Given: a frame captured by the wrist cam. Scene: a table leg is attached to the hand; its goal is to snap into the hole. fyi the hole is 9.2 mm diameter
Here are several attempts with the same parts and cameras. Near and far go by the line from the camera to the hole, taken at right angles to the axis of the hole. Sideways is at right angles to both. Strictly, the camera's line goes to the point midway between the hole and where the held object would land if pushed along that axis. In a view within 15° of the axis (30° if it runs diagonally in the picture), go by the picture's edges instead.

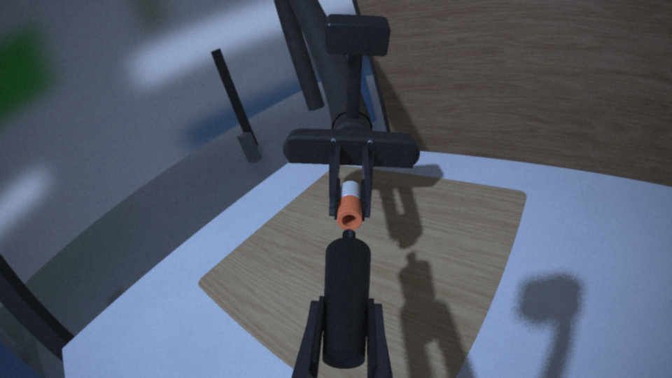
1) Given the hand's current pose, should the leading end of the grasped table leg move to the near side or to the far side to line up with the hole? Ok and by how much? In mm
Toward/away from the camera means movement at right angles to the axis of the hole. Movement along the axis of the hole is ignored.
far side, 0.5 mm
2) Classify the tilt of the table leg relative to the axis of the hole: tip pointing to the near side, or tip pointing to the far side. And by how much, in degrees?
0.0°
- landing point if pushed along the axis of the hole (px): (349, 220)

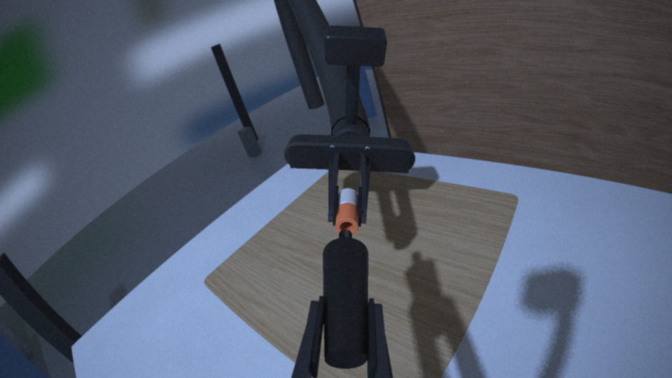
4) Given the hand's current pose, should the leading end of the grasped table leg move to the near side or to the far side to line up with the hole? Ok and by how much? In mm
far side, 13.4 mm
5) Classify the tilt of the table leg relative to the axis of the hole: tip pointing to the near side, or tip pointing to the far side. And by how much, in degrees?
far side, 1.7°
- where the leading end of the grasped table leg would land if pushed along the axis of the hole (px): (346, 211)

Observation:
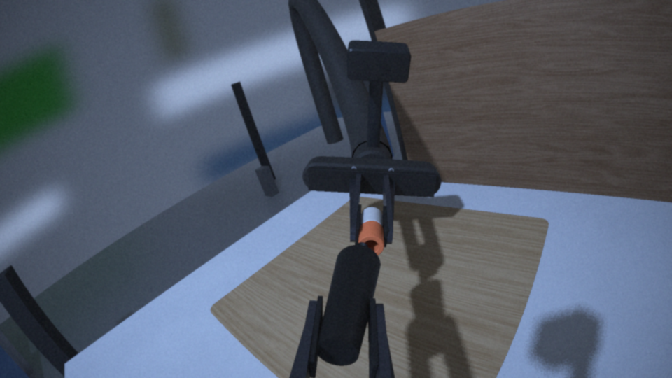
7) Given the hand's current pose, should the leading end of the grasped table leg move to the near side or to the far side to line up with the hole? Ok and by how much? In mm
near side, 0.3 mm
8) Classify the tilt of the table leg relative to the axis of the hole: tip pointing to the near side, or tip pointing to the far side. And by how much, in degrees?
far side, 2.9°
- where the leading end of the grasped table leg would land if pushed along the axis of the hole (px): (361, 247)

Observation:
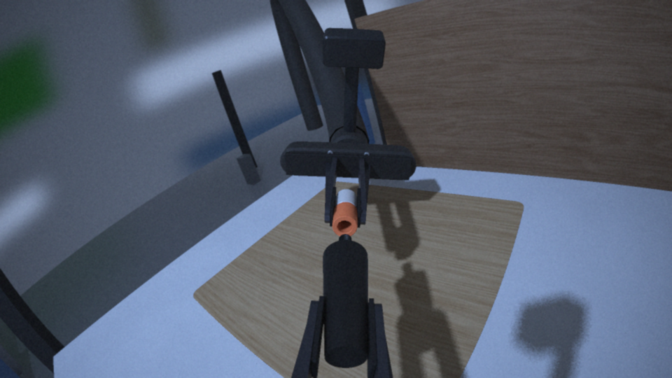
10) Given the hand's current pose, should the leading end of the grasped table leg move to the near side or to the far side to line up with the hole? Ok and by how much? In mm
near side, 1.5 mm
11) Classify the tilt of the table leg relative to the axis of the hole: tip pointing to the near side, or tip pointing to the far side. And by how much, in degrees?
near side, 0.5°
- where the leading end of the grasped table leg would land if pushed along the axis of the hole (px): (345, 229)

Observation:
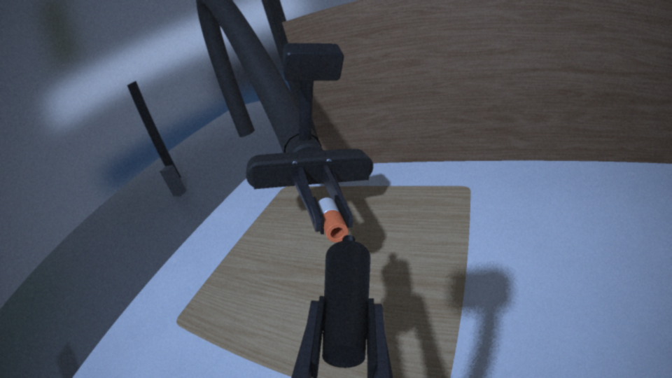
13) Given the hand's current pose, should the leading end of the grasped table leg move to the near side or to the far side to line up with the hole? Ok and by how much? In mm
far side, 11.8 mm
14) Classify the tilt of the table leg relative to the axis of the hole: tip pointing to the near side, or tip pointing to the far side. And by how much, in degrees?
far side, 6.8°
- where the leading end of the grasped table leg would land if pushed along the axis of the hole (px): (338, 217)
